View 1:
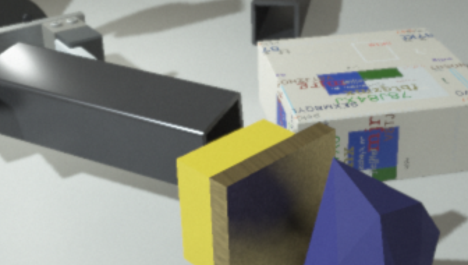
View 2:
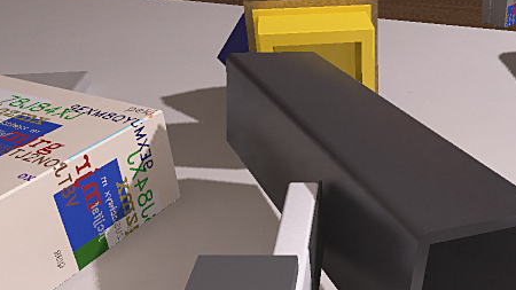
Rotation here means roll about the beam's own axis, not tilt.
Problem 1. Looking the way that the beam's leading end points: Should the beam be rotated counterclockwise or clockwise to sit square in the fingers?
counterclockwise
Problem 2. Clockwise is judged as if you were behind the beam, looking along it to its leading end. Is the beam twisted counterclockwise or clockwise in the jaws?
clockwise
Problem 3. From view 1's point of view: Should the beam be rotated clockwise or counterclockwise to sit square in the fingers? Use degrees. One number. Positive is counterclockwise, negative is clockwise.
-7
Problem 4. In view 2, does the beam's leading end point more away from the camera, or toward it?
away
